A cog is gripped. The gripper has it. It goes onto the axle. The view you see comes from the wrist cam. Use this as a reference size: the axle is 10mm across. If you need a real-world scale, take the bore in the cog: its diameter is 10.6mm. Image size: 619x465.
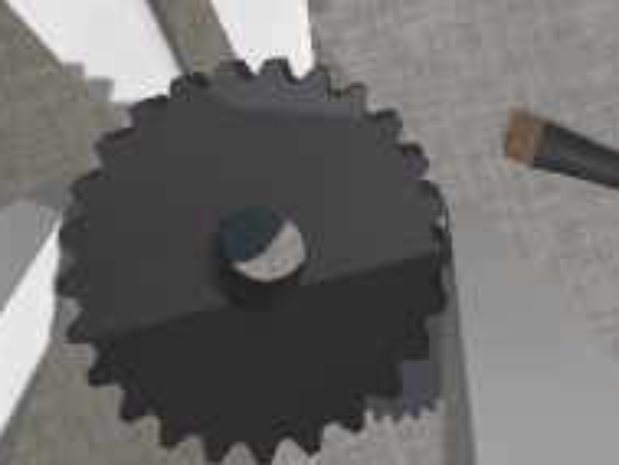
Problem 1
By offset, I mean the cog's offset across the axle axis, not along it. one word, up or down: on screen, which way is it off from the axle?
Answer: down
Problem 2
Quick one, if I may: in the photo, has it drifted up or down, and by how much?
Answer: Down, 0.6 mm
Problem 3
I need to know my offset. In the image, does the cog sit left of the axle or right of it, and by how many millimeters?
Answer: Right of it, 4.6 mm
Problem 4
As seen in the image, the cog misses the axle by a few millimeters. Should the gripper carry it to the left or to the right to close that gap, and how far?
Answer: To the left, 4.6 mm
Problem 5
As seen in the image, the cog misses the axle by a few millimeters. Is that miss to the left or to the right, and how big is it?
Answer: To the right, 4.6 mm
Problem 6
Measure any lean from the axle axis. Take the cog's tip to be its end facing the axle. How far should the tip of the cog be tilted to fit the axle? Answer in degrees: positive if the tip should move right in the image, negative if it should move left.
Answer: +3.4°
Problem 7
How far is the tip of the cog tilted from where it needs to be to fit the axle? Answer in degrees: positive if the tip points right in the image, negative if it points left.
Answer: -3.4°
